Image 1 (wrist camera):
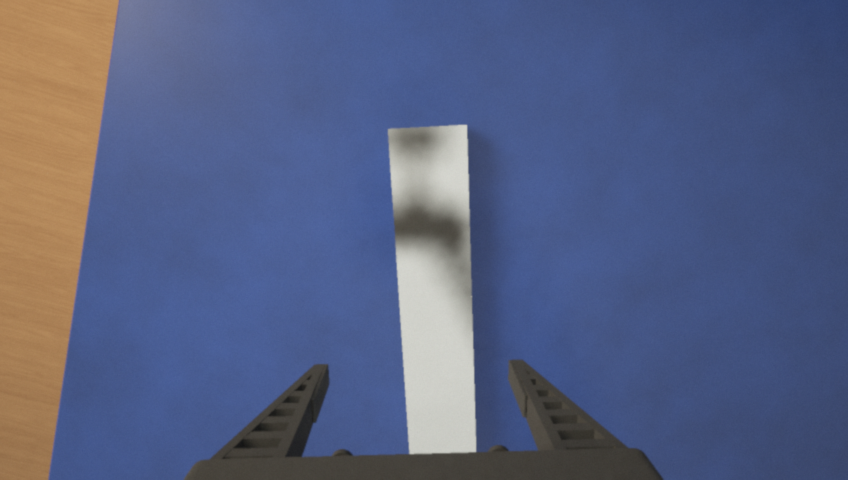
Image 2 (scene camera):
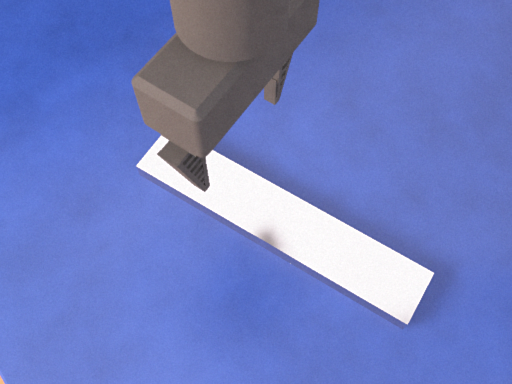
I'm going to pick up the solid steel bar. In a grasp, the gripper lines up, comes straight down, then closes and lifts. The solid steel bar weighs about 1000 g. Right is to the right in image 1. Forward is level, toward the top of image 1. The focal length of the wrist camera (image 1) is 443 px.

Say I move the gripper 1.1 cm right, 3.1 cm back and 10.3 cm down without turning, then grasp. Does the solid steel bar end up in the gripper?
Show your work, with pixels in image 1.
Open fingertips: (382, 332) and (488, 330)
Their height above the table: 0.8 cm
Way in: clear.
The fingers overlap it by 0.6 cm from their tips.
Width at the pads: 4.1 cm
Once gripped, the pads press on it head-on.
Weight: about 1000 g
Center of mass: (436, 319), 0.8 cm horizontally from the middle of where it's gripped
The pads can hold that.
Answer: Yes.

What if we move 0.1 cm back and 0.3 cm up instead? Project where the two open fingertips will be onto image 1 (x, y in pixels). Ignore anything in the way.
(327, 381) and (510, 376)

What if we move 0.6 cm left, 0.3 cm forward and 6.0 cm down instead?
(340, 304) and (471, 301)
